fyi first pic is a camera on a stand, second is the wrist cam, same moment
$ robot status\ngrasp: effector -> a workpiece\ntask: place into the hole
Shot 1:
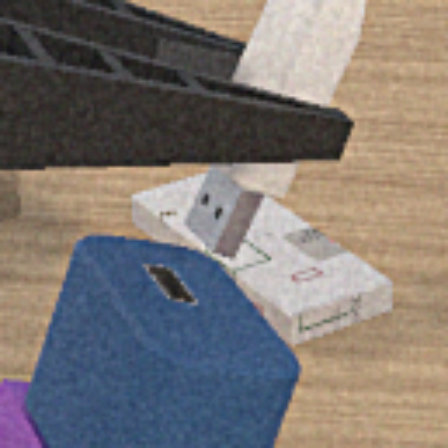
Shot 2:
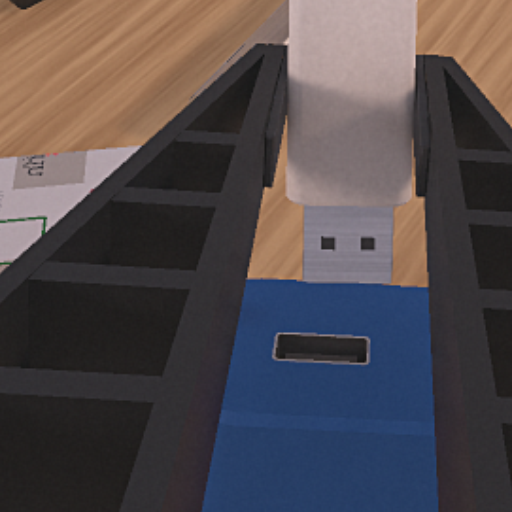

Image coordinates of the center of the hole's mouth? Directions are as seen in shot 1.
(170, 283)

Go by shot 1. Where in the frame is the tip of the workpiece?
(208, 241)

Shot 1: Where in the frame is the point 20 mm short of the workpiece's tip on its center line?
(261, 130)

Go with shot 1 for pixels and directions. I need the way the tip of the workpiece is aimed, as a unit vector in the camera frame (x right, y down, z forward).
[-0.41, 0.89, 0.19]

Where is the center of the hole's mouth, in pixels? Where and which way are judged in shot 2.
(321, 348)

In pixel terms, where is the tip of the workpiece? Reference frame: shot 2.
(347, 275)

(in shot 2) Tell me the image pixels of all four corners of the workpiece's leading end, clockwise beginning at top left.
(304, 266), (391, 268), (392, 285), (302, 283)

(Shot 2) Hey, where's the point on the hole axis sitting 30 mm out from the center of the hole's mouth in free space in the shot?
(333, 148)

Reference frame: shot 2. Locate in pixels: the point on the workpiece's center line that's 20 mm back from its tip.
(350, 133)

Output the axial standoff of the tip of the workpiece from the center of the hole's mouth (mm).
9.6

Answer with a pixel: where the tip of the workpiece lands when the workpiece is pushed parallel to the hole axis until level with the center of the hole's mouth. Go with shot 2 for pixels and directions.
(343, 336)

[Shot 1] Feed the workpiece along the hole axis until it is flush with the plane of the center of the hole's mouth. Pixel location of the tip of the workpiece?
(190, 293)

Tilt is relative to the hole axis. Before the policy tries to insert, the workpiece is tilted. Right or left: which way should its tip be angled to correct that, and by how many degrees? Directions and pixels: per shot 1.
Right, 6 degrees

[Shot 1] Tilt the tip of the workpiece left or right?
Right

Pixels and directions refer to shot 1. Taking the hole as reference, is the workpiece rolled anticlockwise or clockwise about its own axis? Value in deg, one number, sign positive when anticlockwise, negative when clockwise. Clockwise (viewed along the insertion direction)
0

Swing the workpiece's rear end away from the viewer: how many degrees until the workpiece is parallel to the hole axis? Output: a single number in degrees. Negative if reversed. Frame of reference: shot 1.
-6

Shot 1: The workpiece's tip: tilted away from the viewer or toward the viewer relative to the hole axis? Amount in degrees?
6 degrees toward

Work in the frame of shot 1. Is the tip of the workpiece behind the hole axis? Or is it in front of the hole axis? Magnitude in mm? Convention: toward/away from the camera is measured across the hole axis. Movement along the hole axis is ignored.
1.2 mm in front

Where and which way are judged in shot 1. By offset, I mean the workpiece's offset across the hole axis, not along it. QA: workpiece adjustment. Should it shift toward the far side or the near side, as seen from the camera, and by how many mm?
Far side, 1.2 mm

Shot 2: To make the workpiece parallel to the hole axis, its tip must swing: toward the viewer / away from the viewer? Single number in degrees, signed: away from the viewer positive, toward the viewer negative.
8
